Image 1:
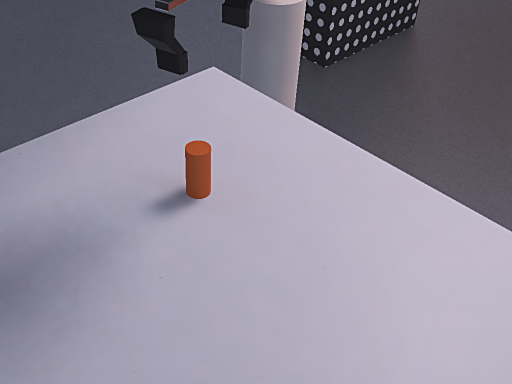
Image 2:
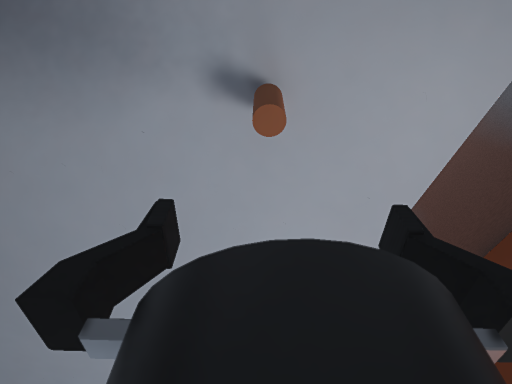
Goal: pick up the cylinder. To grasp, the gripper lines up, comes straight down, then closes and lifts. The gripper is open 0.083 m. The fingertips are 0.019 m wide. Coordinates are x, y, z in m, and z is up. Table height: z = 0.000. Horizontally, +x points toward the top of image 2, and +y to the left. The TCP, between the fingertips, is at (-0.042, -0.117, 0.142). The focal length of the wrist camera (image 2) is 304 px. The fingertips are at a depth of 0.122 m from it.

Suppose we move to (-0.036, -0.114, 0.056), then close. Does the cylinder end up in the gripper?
No.

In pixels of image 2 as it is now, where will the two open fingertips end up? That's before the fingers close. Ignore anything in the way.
(202, 124) and (335, 127)

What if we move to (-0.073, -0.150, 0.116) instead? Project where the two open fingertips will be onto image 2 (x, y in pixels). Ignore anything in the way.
(259, 235) and (416, 239)

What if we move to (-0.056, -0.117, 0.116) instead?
(193, 208) and (360, 212)

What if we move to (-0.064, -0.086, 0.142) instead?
(114, 258) and (301, 262)
